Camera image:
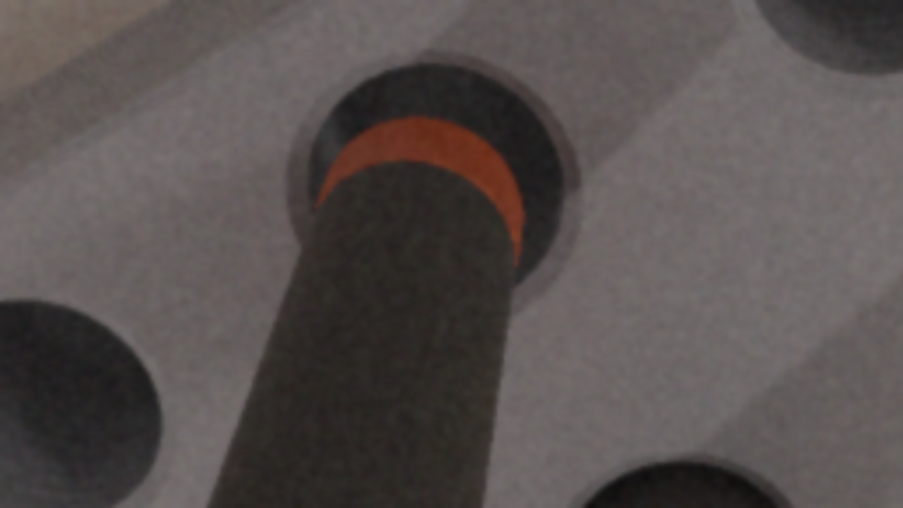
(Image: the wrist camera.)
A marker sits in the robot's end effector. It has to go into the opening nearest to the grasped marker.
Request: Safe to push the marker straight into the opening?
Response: Yes. It's lined up and straight, so push it straight in.
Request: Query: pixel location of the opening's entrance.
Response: (434, 196)
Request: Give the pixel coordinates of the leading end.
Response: (423, 211)
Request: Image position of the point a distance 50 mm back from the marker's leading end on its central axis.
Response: (356, 478)
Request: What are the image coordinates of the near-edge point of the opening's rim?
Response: (465, 74)
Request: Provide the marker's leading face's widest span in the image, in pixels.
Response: 178 px
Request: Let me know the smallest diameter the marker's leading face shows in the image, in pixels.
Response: 165 px
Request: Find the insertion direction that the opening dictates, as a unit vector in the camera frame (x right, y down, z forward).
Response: [0.00, -0.50, 0.86]
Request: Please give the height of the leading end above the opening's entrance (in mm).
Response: 1.7 mm
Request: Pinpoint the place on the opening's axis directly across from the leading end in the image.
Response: (432, 203)
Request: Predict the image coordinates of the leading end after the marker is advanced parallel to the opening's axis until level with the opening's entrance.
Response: (425, 204)
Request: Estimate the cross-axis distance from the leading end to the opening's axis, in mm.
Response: 1.1 mm
